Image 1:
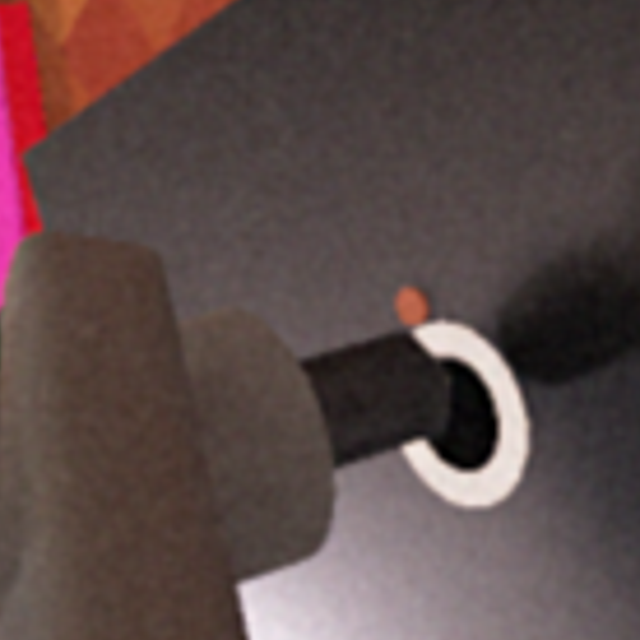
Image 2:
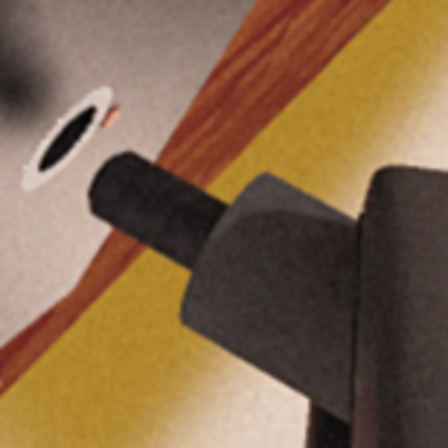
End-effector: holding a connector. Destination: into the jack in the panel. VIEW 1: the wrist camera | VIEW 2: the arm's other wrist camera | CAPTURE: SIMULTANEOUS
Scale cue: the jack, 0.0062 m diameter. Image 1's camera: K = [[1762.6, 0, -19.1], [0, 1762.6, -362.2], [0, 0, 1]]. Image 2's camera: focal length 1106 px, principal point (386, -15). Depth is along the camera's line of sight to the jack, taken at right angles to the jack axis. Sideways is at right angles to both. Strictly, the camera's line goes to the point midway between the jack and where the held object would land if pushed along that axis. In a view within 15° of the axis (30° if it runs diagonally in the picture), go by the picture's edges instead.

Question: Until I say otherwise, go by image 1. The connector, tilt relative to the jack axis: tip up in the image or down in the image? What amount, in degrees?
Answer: Up, 3.6°
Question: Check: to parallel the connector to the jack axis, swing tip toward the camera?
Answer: No
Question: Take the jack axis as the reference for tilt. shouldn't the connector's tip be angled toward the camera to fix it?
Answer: no
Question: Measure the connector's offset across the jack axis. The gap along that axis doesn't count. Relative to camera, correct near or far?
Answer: Far
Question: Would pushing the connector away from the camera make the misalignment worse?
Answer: No
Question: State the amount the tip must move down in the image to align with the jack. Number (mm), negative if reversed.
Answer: +1.9
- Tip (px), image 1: (425, 379)
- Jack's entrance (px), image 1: (456, 413)
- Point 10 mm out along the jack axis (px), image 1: (330, 443)
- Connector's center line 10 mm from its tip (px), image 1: (275, 427)
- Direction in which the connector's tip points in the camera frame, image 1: [0.89, -0.05, 0.45]
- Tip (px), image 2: (103, 177)
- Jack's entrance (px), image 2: (67, 138)
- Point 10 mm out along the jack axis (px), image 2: (173, 222)
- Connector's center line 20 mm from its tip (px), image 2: (335, 308)
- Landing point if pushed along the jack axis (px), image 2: (69, 150)
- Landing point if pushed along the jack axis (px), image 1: (467, 370)
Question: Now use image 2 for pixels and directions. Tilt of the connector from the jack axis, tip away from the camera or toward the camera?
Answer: Away
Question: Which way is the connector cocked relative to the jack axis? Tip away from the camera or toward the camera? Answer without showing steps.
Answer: Away
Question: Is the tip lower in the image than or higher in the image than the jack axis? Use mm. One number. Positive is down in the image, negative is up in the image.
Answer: +0.6
